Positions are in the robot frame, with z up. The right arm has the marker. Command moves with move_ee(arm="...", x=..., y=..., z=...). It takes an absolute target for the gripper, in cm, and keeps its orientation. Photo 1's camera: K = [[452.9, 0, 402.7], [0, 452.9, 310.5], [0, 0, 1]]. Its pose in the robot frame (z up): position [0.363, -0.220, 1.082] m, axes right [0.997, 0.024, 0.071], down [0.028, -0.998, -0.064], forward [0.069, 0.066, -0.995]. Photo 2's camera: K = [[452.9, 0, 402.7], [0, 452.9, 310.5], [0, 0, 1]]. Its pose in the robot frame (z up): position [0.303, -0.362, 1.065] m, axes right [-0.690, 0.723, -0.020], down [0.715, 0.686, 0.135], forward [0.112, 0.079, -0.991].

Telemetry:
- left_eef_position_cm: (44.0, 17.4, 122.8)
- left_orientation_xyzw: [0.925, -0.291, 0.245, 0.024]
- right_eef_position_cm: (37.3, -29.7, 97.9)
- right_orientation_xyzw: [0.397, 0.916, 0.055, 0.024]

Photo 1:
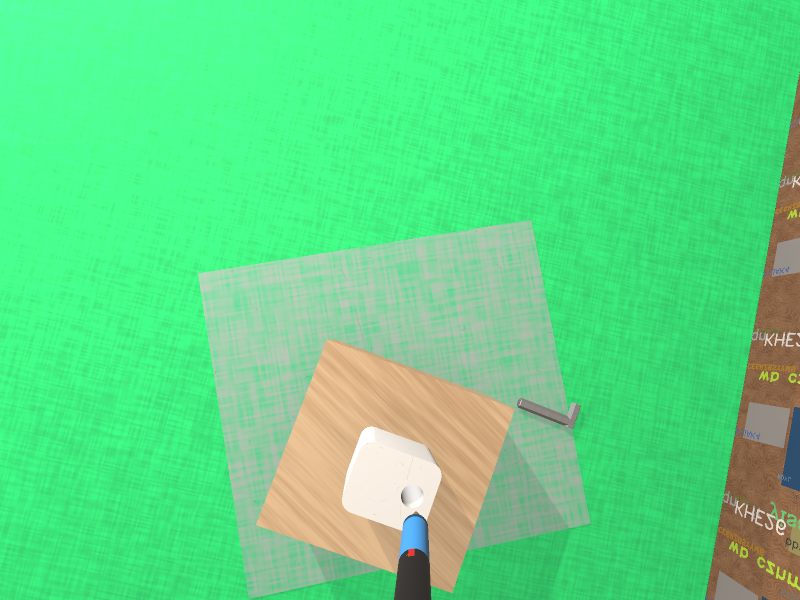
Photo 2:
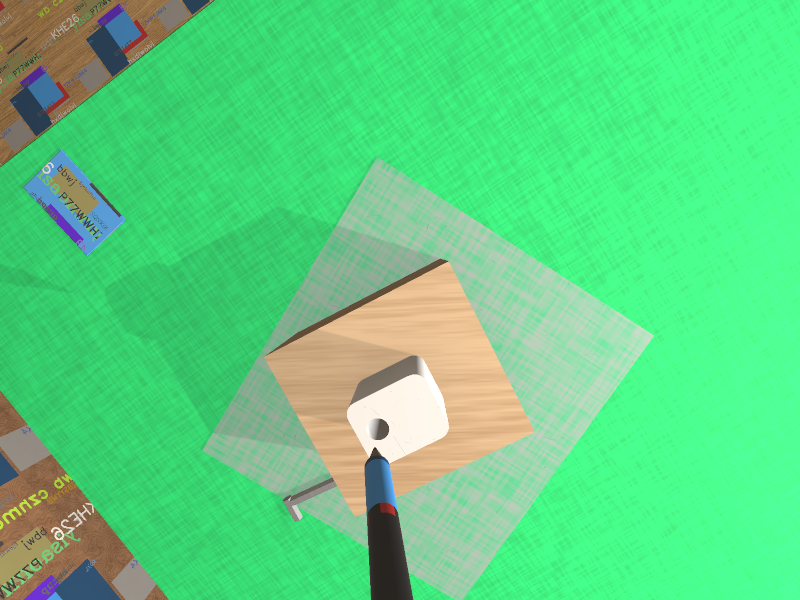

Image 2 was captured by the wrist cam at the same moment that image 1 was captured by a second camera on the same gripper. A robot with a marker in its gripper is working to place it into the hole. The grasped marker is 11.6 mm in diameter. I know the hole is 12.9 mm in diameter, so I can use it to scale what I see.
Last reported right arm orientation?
[0.397, 0.916, 0.055, 0.024]
